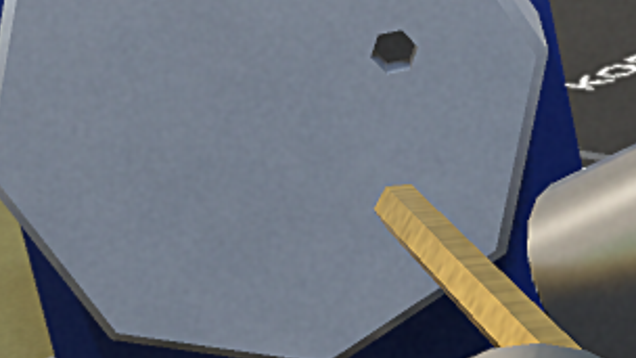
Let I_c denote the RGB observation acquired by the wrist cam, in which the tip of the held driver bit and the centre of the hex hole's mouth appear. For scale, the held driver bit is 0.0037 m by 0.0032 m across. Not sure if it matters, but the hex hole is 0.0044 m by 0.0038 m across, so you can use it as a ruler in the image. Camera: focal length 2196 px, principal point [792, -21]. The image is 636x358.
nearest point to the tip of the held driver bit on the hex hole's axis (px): [393, 193]
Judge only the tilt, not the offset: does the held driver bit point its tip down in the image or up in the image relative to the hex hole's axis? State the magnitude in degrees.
3° down
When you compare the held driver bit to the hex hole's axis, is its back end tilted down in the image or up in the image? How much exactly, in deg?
3° up
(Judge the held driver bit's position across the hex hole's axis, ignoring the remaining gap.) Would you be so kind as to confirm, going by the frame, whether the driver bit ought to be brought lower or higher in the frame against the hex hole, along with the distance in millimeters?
Higher, 1.0 mm
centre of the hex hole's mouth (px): [394, 52]
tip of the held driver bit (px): [398, 205]
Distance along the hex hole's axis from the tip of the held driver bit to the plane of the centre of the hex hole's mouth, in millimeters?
Can't tell exactly when looking along the axis: about 33 to 55 mm. A look from the side would help.
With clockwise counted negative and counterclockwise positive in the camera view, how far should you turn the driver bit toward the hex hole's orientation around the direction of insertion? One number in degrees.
+11°
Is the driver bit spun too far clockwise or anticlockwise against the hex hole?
clockwise
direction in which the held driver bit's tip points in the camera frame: [-0.39, -0.14, 0.91]
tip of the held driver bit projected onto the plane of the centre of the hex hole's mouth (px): [398, 62]
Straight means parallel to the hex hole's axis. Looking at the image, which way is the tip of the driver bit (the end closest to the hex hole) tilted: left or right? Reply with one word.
left
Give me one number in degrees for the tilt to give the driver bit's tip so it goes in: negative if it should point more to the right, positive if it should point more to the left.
-13°
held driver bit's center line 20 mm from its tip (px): [469, 279]
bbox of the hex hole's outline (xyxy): [371, 30, 417, 73]
